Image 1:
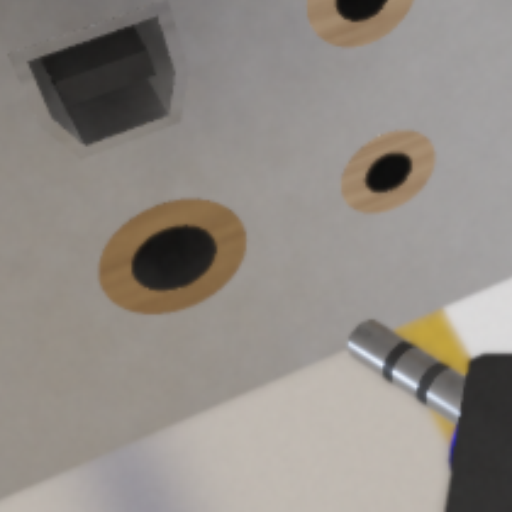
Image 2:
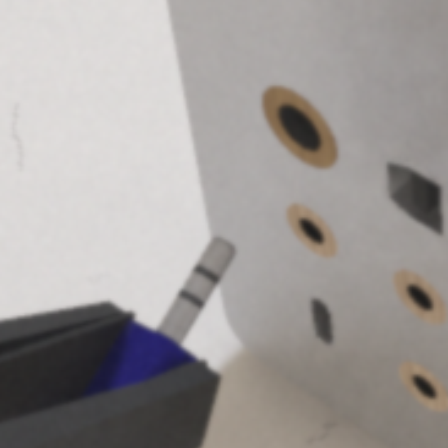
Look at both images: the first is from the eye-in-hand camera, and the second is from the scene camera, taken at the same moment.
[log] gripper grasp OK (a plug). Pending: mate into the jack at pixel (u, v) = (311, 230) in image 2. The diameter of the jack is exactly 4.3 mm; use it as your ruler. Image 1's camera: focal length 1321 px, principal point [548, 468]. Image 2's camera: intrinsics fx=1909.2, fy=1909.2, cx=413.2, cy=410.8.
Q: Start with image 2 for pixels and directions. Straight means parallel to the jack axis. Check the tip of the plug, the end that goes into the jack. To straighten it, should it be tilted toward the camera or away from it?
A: Away from it

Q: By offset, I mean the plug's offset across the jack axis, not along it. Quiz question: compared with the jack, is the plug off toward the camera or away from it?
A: Toward it

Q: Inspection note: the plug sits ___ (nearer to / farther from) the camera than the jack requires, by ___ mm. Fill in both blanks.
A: Nearer to, 6.7 mm

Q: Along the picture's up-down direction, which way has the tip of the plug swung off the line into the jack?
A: Upward

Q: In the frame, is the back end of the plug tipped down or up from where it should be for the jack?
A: down

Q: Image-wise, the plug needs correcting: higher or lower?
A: Lower

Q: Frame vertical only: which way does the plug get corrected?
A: Toward the bottom
